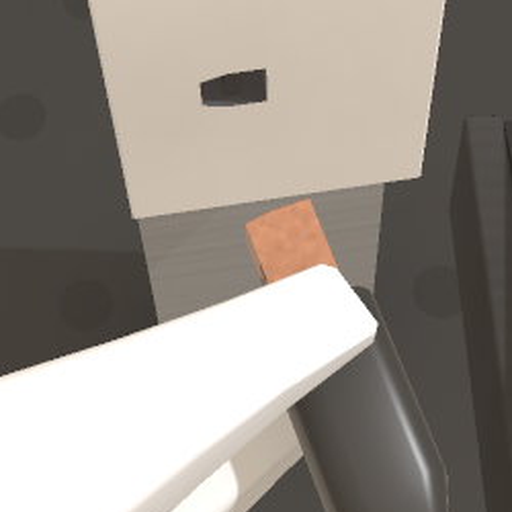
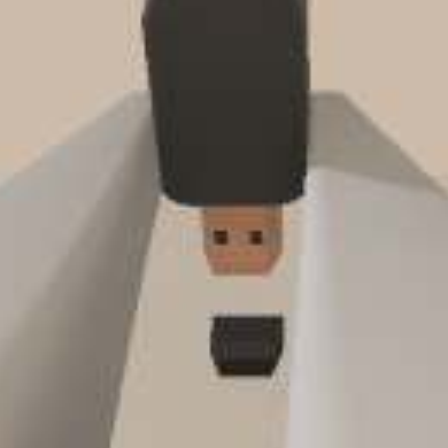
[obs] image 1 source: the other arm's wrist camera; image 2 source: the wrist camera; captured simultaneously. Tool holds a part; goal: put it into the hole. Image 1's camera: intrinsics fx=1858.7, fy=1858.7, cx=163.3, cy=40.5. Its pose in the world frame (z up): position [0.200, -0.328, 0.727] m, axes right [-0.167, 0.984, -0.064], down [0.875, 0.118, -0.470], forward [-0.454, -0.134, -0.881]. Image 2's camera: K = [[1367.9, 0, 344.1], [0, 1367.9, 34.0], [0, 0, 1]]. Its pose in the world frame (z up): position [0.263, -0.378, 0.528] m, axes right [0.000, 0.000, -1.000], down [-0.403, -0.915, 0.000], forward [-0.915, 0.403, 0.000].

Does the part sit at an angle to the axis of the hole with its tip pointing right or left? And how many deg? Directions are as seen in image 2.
Left, 1°
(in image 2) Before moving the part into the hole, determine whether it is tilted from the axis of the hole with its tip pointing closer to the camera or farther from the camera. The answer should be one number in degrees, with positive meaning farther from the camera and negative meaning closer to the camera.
-11
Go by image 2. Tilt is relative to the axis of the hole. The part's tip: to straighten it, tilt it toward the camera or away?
Away, by 11°.
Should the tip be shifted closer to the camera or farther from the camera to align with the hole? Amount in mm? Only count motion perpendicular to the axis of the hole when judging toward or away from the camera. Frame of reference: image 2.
Closer, 2 mm
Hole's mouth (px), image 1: (234, 89)
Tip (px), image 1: (276, 221)
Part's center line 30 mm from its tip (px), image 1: (379, 478)
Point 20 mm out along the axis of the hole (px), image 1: (261, 253)
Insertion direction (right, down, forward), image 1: [-0.13, -0.87, 0.47]
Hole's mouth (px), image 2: (246, 346)
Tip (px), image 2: (243, 250)
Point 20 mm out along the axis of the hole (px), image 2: (236, 251)
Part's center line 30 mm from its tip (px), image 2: (227, 21)
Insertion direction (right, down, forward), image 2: [0.00, 0.65, 0.76]
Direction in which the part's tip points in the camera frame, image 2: [0.00, 0.79, 0.62]
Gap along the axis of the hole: 16 mm
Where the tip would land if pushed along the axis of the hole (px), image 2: (251, 327)
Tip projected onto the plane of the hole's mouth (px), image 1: (254, 88)
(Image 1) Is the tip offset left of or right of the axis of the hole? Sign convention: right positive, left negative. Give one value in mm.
2
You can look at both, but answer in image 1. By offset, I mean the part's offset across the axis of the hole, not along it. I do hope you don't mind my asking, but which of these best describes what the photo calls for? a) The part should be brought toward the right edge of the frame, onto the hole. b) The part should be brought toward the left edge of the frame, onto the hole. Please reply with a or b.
b
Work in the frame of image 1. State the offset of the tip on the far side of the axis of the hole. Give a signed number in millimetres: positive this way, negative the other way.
1
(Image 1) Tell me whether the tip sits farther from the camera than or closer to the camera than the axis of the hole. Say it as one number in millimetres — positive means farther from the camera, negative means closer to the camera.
1
